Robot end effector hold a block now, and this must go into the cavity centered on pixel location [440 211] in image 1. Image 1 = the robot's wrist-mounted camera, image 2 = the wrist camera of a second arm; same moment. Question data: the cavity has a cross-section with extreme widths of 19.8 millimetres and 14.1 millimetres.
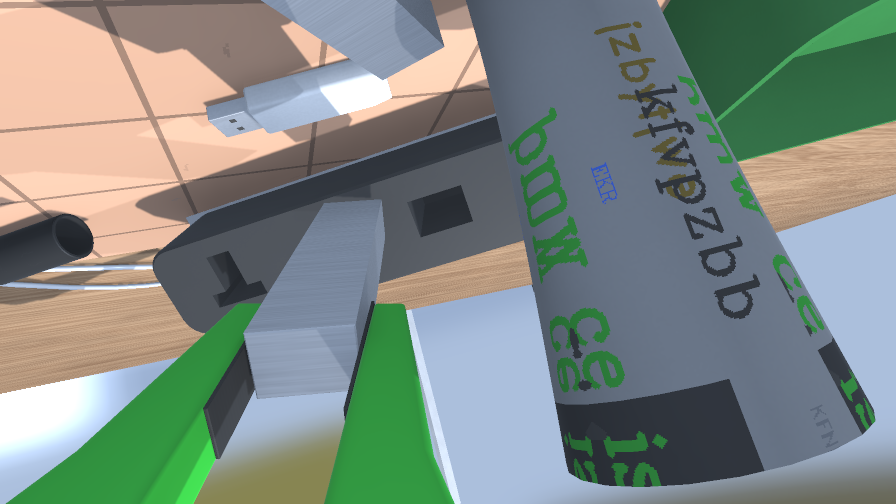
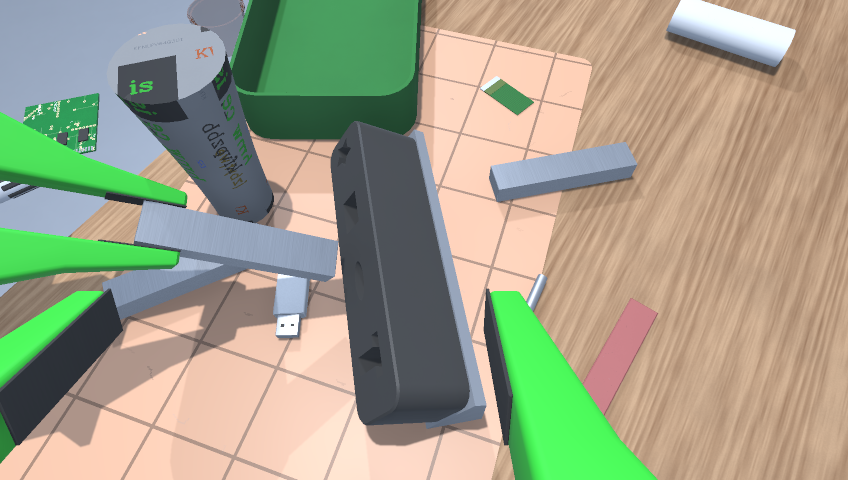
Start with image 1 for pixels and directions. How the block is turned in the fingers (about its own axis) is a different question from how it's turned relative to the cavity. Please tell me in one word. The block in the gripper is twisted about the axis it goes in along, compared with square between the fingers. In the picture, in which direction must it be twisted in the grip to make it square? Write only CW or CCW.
CW
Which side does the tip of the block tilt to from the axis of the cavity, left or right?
left
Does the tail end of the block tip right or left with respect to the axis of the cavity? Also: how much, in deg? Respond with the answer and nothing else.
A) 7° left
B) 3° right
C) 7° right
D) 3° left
B
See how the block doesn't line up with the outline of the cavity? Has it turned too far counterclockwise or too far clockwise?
clockwise
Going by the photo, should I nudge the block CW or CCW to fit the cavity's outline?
Nudge it 16° CCW.
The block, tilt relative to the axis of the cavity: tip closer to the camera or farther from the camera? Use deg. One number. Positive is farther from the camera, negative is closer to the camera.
6
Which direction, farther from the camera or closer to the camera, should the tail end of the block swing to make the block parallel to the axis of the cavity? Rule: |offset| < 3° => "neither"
farther
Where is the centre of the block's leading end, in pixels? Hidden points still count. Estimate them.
(355,220)
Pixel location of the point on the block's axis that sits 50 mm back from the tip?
(335,276)
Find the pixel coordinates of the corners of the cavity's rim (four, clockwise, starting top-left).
(406,202), (460,185), (473,221), (420,237)
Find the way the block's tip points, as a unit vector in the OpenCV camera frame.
[-0.07, -0.33, 0.94]
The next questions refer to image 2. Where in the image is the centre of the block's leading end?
(332,261)
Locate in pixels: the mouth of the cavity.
(350,212)
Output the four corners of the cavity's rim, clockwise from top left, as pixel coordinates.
(354,190), (358,220), (346,234), (343,204)
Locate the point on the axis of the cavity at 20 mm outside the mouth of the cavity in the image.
(316,205)
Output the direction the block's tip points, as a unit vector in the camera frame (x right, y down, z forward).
[0.87, 0.20, 0.45]
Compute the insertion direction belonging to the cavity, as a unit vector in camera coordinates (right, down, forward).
[0.82, 0.15, 0.55]
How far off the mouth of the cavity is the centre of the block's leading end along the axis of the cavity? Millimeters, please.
9.0 mm
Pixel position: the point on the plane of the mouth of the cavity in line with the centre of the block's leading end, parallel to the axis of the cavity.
(348,264)
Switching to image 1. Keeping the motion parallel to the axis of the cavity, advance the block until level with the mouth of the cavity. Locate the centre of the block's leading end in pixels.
(359,210)
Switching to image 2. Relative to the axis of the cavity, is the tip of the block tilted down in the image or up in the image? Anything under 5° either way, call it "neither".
neither
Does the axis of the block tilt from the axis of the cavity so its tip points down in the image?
yes
